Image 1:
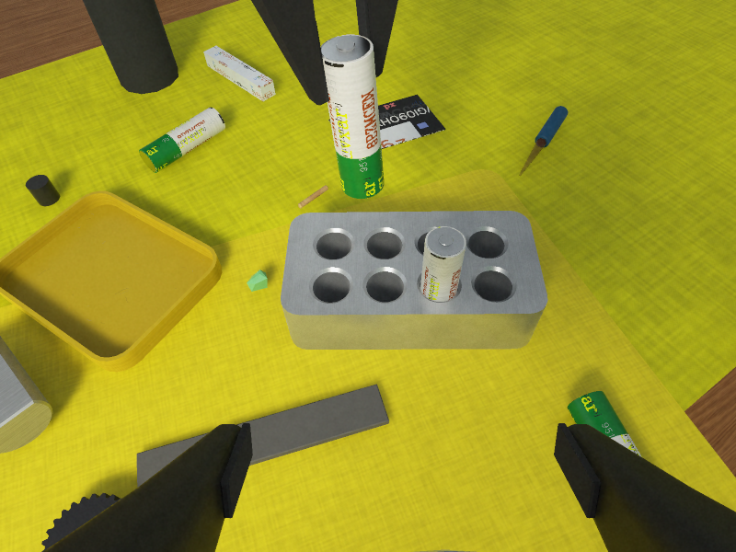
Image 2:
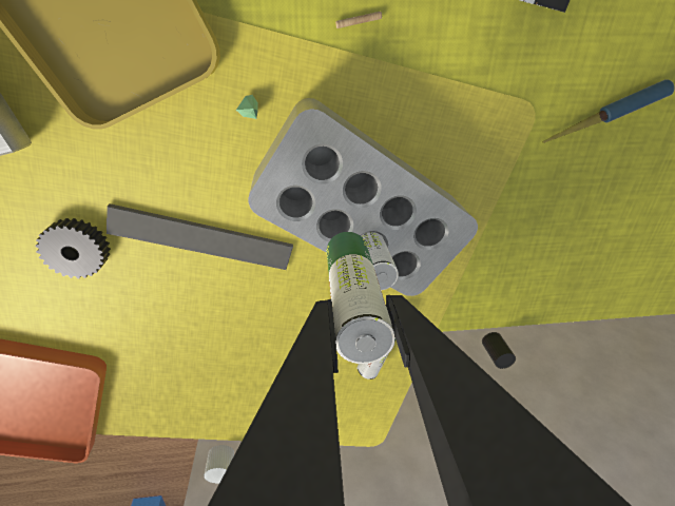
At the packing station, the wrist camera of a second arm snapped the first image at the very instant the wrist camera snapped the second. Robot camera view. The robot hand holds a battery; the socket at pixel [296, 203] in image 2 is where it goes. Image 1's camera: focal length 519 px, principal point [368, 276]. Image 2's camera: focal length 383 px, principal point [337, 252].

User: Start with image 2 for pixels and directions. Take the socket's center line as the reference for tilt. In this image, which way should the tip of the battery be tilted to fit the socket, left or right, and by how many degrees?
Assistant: Left, 2 degrees
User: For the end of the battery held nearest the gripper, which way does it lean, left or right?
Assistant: left
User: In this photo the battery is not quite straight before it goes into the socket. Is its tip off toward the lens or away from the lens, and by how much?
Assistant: Away from the lens, 3°
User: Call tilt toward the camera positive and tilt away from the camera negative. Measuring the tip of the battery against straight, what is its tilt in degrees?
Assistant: -3°
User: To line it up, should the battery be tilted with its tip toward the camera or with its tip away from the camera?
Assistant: Tilt it 3° with its tip toward the camera.
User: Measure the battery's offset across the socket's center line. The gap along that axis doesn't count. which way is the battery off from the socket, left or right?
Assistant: right
